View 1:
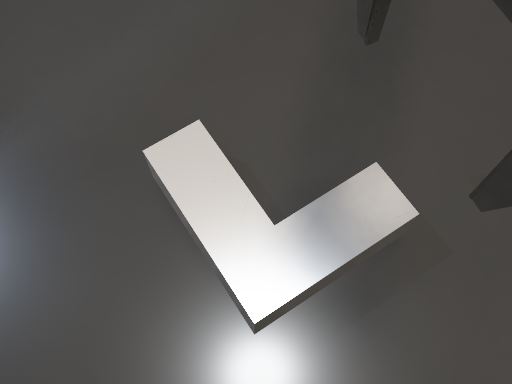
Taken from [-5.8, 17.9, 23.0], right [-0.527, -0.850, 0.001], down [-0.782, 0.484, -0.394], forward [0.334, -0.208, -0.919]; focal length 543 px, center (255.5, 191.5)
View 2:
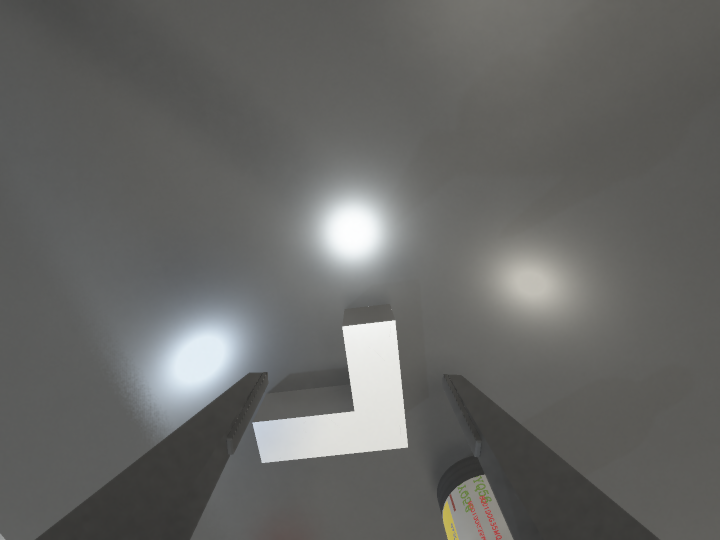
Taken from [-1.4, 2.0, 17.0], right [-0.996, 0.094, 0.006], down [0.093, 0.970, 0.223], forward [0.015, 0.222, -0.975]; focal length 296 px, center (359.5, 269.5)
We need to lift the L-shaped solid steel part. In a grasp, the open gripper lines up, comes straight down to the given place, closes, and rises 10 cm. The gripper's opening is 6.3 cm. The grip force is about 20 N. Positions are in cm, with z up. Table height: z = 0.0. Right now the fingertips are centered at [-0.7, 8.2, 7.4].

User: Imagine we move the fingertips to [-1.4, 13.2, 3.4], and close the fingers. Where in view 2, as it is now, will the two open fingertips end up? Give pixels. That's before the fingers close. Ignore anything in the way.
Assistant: [319, 416] and [438, 418]

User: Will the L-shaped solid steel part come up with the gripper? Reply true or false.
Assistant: false

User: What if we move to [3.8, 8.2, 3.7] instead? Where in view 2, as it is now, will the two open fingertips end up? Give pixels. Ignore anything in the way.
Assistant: [200, 341] and [330, 342]

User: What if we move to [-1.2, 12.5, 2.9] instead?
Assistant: [314, 398] and [430, 399]

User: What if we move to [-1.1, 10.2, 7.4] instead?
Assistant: [289, 423] and [456, 425]

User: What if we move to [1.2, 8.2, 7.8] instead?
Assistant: [213, 387] and [393, 389]

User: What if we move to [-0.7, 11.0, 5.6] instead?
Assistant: [290, 409] and [432, 410]

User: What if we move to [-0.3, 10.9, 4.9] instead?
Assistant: [285, 397] and [420, 398]

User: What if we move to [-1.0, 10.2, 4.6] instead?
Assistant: [301, 380] and [435, 382]
